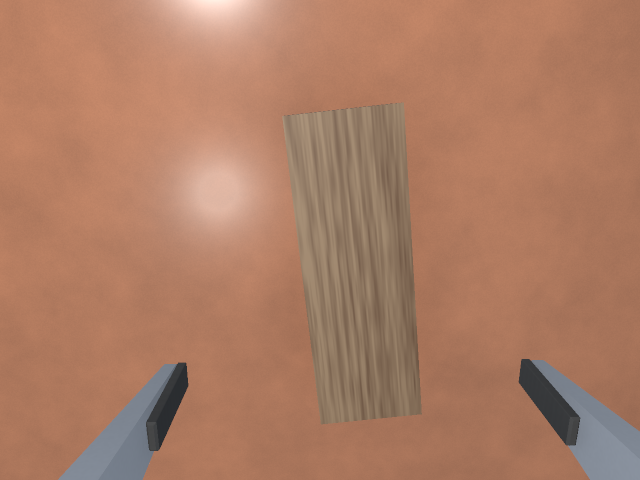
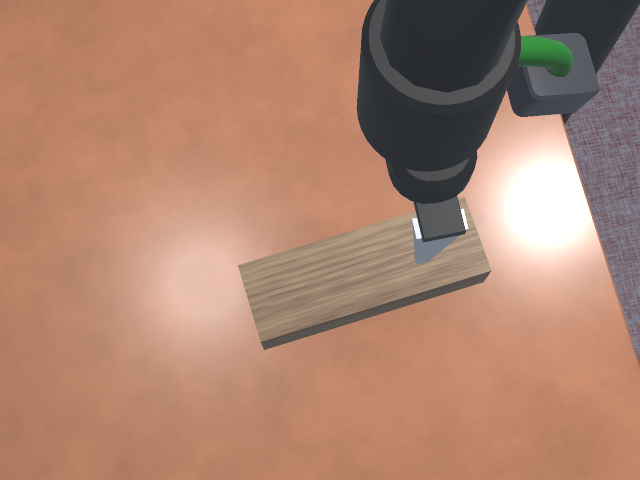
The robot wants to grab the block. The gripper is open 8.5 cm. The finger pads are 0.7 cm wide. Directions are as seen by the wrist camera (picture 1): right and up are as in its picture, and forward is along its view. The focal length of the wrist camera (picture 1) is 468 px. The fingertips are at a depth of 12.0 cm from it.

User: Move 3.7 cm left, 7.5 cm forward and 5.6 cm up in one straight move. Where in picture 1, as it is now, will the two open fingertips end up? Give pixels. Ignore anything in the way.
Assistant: (151, 187) and (355, 186)

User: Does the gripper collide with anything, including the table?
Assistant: No.

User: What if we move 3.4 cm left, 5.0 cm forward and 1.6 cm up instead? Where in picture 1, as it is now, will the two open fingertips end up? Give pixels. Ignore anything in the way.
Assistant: (131, 290) and (366, 288)

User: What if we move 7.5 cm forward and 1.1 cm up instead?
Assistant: (238, 295) and (443, 293)

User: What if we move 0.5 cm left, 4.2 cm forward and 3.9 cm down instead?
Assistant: (207, 450) and (453, 447)

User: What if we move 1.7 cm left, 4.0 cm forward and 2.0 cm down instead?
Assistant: (170, 398) and (419, 396)
